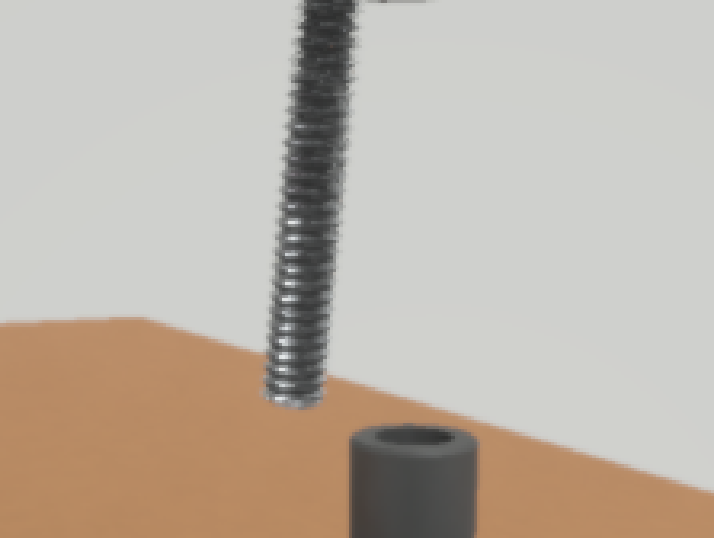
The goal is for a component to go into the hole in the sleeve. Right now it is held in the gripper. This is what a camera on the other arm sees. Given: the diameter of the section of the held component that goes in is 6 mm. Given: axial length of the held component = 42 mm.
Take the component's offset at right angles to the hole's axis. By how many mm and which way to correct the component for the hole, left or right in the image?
10.9 mm right
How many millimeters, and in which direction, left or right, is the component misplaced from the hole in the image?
10.9 mm, left
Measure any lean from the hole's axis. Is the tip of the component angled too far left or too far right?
Too far left
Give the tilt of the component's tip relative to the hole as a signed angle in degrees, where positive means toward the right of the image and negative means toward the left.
-6°
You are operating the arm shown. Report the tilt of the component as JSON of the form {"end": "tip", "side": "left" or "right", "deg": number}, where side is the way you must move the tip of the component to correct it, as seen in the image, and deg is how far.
{"end": "tip", "side": "right", "deg": 6}
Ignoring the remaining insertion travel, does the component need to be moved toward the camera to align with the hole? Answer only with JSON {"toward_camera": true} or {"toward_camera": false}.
{"toward_camera": true}
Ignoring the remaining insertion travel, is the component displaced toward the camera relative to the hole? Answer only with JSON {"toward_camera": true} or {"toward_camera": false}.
{"toward_camera": false}
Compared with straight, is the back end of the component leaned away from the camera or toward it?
Toward the camera
